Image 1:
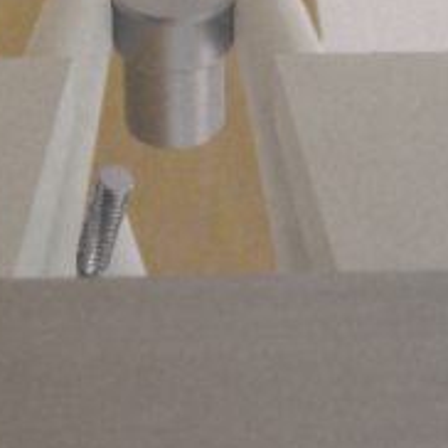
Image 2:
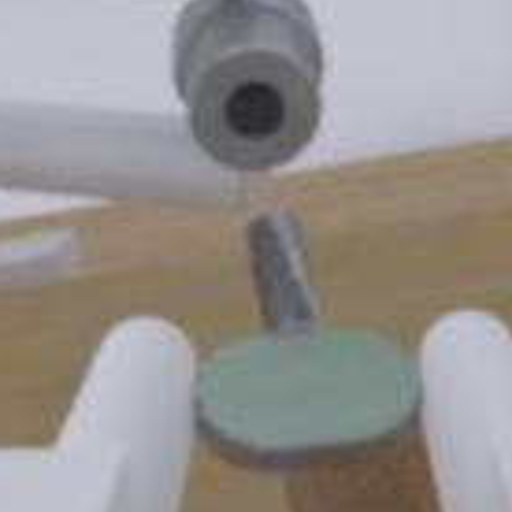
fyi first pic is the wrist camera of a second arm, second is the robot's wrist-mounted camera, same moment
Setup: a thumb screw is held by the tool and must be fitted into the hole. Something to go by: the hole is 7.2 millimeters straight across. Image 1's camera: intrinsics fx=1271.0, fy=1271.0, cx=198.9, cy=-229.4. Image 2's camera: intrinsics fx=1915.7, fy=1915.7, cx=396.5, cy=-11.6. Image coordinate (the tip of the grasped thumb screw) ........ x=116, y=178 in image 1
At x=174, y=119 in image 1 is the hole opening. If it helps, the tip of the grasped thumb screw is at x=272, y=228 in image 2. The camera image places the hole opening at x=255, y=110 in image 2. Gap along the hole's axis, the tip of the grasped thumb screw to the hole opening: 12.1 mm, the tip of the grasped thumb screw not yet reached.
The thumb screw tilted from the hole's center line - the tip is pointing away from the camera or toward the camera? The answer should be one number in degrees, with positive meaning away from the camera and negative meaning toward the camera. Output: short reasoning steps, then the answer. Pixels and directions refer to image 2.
Tip at x=272, y=228
30 mm back along its center line: x=313, y=422
If it were straight, that would be at x=291, y=358
The difference has a component of 72.3 px away from the camera
At about 9.3 px/mm, that's 72.3 / 9.3 = 7.8 mm
Its tail end leans asin(7.8 / 30) = 15° that way, so its tip points toward the camera
Answer: -15
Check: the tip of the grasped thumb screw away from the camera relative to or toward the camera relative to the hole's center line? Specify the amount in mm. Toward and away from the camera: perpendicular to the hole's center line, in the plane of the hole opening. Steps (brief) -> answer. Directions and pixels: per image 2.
Image 2: tip at x=272, y=228, hole at x=255, y=110
Image 1: tip at x=116, y=178, hole at x=174, y=119
Let g be the gap along the axis, d the offset away from image 2's camera, and s the offset to the right in image 2
s ≈ 0.0 mm
In image 2 it looks 13.1 mm out along the axis: 0.35 g + 0.93 d = 13.1
In image 1 it looks 8.9 mm out along the axis: 0.8 g - 0.08 d - 0.6 s = 8.9
Solving: g = 12.1 mm, d = 9.5 mm
Answer: Away, 9.5 mm
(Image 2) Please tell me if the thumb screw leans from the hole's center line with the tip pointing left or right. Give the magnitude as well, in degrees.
Left, 2 deg
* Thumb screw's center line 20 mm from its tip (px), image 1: x=89, y=266
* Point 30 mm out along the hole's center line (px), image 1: x=176, y=269
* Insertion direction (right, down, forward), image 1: [0.00, -0.93, -0.38]
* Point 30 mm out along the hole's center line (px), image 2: x=270, y=216
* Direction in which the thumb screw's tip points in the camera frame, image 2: [-0.19, -0.52, 0.83]
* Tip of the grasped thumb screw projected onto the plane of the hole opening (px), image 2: x=265, y=185
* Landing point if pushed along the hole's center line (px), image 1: x=114, y=115
